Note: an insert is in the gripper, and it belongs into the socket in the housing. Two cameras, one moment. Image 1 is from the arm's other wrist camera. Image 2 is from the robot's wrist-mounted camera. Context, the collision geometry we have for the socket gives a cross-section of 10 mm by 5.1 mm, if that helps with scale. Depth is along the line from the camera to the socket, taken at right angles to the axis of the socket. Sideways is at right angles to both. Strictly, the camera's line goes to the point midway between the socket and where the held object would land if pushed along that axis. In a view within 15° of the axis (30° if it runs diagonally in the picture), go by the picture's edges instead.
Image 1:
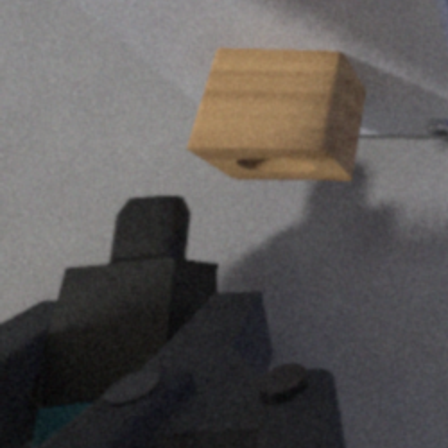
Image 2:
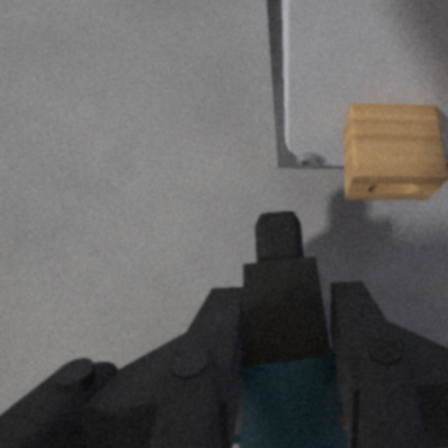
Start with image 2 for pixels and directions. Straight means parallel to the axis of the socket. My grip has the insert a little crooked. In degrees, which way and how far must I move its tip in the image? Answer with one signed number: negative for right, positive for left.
-5°
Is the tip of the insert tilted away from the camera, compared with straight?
No
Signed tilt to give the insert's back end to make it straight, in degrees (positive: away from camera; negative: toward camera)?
-7°
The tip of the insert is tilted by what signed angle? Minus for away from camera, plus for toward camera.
+7°
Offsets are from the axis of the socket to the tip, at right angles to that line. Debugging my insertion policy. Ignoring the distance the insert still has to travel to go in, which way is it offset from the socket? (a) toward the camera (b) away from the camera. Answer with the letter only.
b
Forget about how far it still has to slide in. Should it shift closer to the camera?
Yes
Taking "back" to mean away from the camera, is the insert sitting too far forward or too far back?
too far back
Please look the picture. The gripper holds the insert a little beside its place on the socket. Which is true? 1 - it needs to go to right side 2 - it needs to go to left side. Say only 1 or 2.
1
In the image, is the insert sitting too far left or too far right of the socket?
Left
